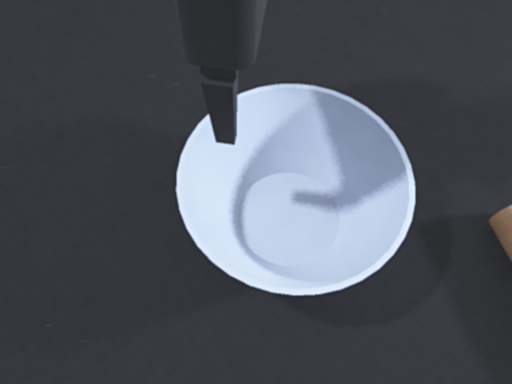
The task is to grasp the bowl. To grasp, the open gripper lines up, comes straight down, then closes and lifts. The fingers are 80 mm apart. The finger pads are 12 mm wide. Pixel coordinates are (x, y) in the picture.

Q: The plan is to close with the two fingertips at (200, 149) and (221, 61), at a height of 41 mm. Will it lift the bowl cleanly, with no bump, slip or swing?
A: No.
